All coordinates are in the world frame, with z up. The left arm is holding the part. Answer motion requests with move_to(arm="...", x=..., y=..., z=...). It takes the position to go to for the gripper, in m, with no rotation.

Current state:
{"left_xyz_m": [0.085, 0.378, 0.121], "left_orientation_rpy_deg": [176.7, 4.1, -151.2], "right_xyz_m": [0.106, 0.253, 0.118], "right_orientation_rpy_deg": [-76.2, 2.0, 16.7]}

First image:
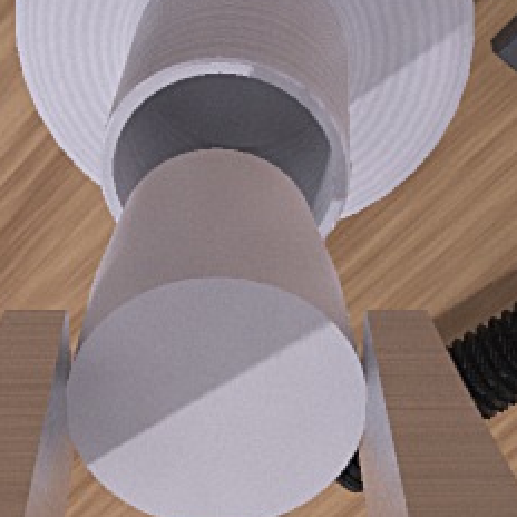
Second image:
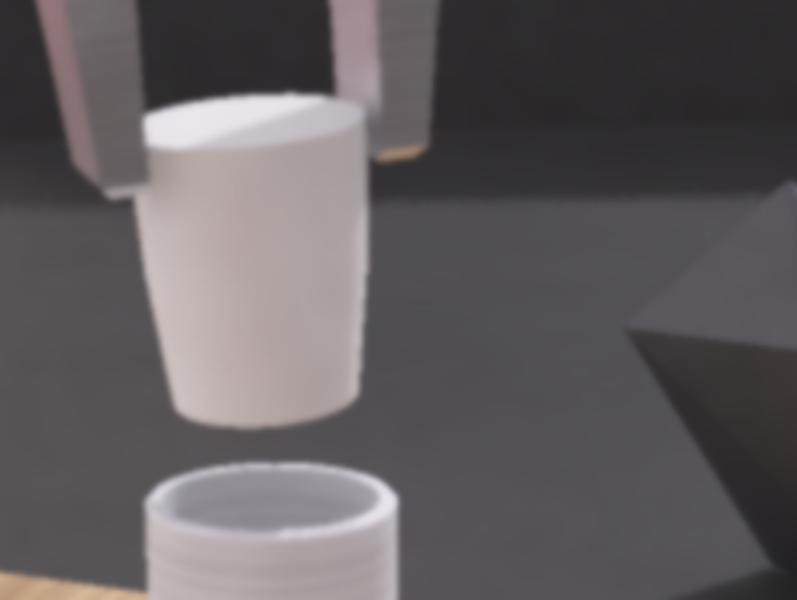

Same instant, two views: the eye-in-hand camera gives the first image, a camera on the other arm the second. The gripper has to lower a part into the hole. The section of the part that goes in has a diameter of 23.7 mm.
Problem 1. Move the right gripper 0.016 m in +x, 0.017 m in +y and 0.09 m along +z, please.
move_to(arm="right", x=0.122, y=0.270, z=0.208)

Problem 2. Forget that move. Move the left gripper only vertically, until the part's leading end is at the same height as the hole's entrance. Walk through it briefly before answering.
Now at [0.085, 0.378, 0.121]
Move by [0.000, 0.000, -0.011]
x: 0.085 + 0.000 = 0.085
y: 0.378 + 0.000 = 0.378
z: 0.121 - 0.011 = 0.110
=> move_to(arm="left", x=0.085, y=0.378, z=0.110)
